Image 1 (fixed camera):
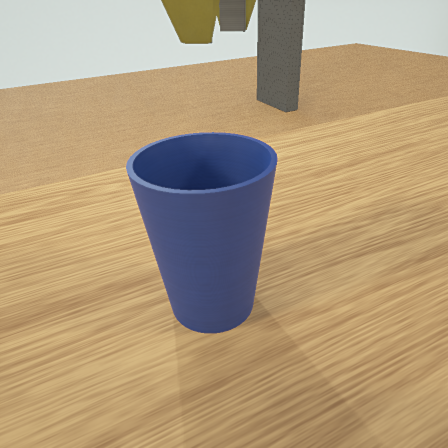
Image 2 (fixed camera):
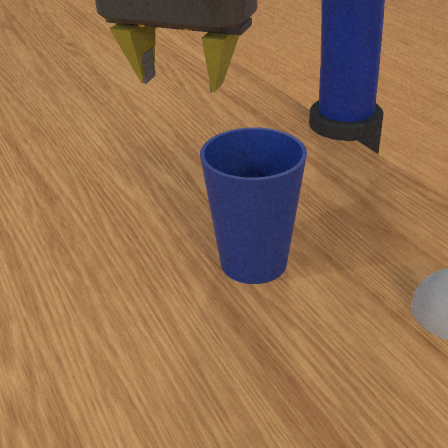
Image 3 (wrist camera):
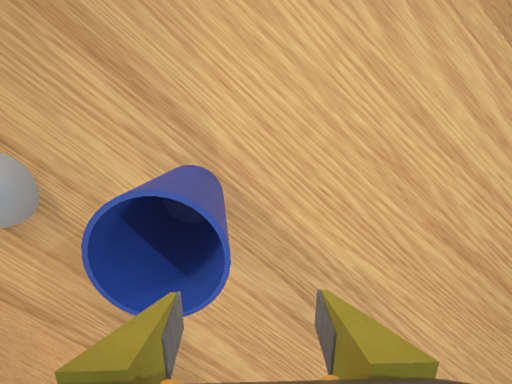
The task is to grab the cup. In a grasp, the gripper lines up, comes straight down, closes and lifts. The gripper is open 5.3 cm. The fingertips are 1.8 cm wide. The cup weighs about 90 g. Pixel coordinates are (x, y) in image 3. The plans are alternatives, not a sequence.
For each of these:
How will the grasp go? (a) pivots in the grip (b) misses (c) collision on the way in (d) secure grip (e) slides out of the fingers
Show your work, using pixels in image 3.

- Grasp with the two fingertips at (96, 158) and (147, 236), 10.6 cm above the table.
Way in: clear.
The fingers overlap it by 0.9 cm from their tips.
Width at the pads: 0.5 cm
Once gripped, the pads press on it about 10° from head-on.
Weight: about 90 g
Center of mass: (179, 218), 4.0 cm horizontally from the middle of where it's gripped
The pads can hold that.
Answer: d

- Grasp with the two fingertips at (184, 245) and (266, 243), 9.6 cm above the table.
Way in: clear.
The fingers overlap it by 1.9 cm from their tips.
Width at the pads: 0.6 cm
Once gripped, the pads press on it head-on.
Weight: about 90 g
Center of mass: (179, 218), 4.0 cm horizontally from the middle of where it's gripped
The pads can hold that.
Answer: d

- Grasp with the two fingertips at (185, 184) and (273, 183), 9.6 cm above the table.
Way in: a finger hits the cup at (179, 201).
Answer: c

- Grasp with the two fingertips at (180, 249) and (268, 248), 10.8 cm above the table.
Way in: clear.
The fingers overlap it by 0.6 cm from their tips.
Width at the pads: 0.5 cm
Once gripped, the pads press on it about 5° from head-on.
Weight: about 90 g
Center of mass: (179, 218), 4.1 cm horizontally from the middle of where it's gripped
The pads can hold that.
Answer: d

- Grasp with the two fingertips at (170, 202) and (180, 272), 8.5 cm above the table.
Way in: a finger hits the cup at (191, 308).
Answer: c
